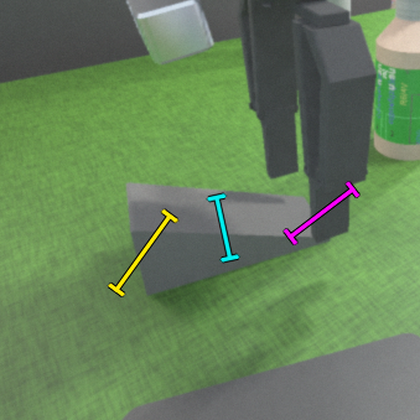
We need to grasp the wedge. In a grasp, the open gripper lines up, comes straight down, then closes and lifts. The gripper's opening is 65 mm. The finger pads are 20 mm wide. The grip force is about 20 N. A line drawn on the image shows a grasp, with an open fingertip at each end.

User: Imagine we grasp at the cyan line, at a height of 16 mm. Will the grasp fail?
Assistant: No.
